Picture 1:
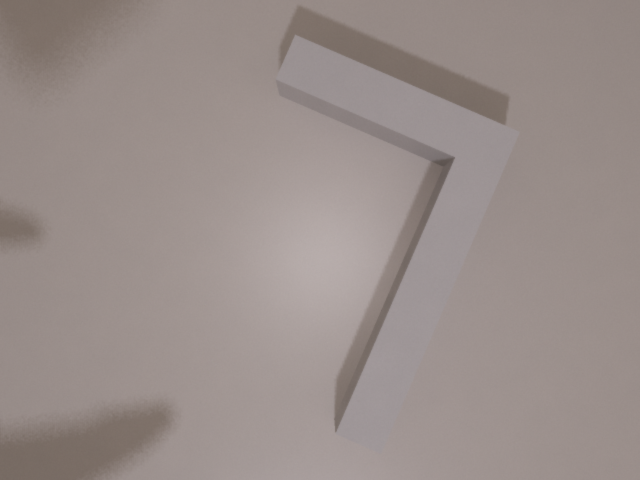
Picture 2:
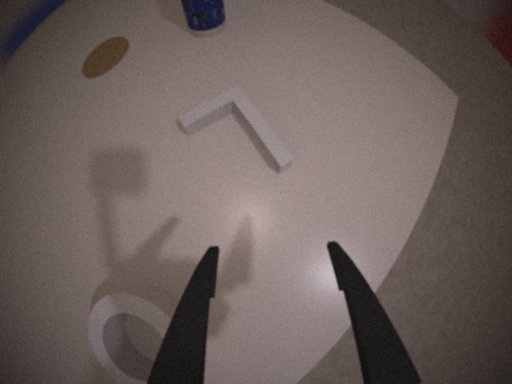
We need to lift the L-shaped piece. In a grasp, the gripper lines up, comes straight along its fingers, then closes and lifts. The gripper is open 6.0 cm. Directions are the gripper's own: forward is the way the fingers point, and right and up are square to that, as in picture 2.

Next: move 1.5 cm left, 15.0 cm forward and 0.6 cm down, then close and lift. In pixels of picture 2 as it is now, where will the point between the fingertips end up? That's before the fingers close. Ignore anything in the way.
(247, 139)

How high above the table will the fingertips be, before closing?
0.7 cm

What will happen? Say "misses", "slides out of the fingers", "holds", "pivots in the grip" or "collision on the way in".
collision on the way in

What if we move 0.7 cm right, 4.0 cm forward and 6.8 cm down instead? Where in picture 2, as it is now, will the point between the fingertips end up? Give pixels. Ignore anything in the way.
(274, 258)

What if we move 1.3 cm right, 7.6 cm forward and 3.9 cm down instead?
(279, 206)

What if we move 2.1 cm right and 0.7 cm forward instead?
(309, 236)
